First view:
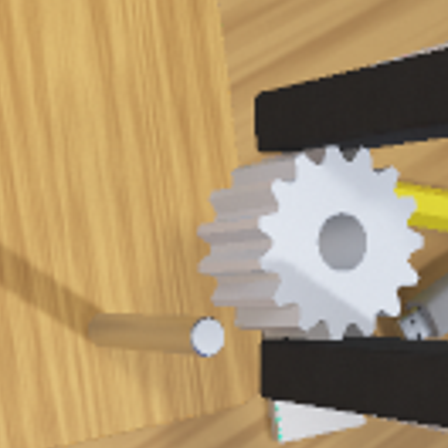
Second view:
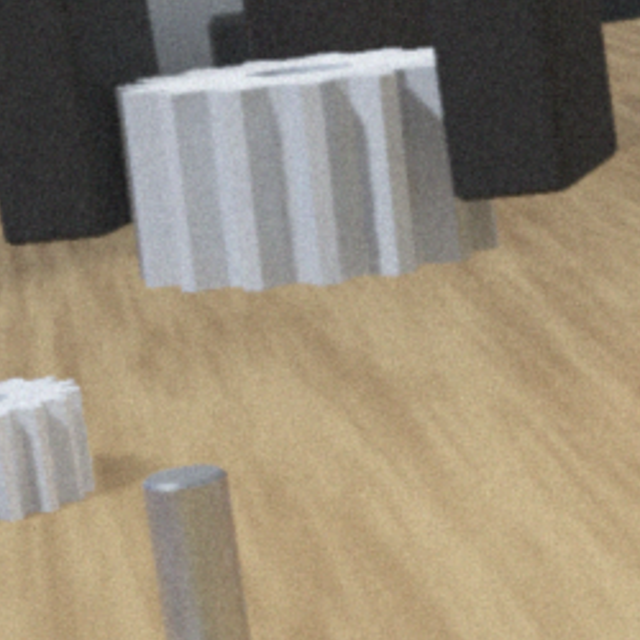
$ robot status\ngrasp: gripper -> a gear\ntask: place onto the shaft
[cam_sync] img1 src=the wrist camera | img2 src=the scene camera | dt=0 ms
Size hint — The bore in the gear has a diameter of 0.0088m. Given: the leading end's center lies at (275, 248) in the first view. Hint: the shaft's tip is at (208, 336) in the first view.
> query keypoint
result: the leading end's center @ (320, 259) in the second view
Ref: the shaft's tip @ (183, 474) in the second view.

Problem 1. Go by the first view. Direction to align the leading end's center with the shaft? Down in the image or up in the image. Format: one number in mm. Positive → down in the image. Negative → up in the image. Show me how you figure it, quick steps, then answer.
Leading end at (275, 248), shaft at (208, 336)
Gap along the axis ≈ 17.4 mm
Pushed straight on, it lands at (209, 252)
Its miss has a component of 84.7 px up in the image
Scale that way ≈ 5.6 px/mm
Offset = 84.7 / 5.6 = 15.1 mm
Answer: 15.1
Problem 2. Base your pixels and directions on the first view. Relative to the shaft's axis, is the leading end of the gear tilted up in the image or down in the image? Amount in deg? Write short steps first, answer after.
Leading end at (275, 248)
10 mm back along its center line: (318, 244)
If it were straight, that would be at (319, 245)
The difference has a component of 1.1 px up in the image
At about 6.52 px/mm, that's 1.1 / 6.52 = 0.2 mm
Its tail end leans asin(0.2 / 10) = 1° that way, so its leading end points down in the image
Answer: 1° down
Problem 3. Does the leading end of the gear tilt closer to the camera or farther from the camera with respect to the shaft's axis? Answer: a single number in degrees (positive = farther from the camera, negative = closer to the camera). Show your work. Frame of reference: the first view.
Leading end at (275, 248)
10 mm back along its center line: (318, 244)
If it were straight, that would be at (319, 245)
The difference has a component of 1.2 px closer to the camera
At about 5.38 px/mm, that's 1.2 / 5.38 = 0.2 mm
Its tail end leans asin(0.2 / 10) = 1° that way, so its leading end points farther from the camera
Answer: 1
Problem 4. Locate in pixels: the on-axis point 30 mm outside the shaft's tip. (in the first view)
(330, 344)
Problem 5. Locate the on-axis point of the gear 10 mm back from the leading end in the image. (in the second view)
(306, 136)
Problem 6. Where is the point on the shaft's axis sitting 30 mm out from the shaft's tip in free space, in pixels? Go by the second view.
(130, 119)
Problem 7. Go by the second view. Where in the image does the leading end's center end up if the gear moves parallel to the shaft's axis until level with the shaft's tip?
(348, 467)
